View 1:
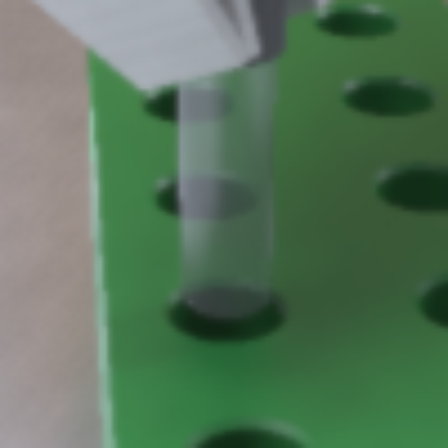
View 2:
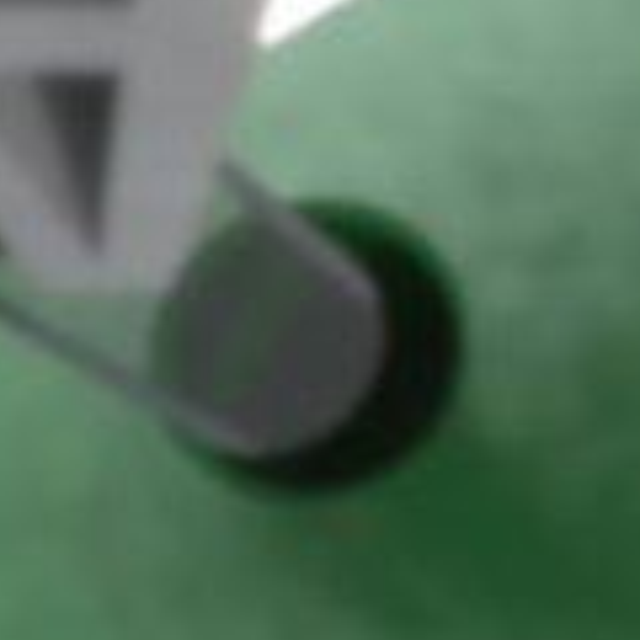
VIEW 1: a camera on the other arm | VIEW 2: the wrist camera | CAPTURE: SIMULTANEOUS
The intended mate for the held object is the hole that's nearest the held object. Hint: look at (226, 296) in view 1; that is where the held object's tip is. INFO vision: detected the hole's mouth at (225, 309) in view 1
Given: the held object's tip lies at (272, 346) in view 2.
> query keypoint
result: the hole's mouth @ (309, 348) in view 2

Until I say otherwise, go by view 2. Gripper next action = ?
It's lined up and straight, so guide it straight in.
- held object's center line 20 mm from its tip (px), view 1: (226, 119)
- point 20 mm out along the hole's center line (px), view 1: (225, 134)
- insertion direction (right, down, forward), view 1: [0.04, 0.93, 0.36]
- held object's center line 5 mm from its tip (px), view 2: (222, 311)
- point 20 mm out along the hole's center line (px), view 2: (90, 191)
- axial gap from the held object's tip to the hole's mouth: 2.0 mm
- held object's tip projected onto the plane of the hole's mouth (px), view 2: (290, 359)
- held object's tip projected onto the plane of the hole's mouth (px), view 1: (226, 313)

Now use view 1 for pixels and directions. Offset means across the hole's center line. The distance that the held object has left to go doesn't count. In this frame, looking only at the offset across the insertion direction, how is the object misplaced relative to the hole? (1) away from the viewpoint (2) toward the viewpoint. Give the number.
2

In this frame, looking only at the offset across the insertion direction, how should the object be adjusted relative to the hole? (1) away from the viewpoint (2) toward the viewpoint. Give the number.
1
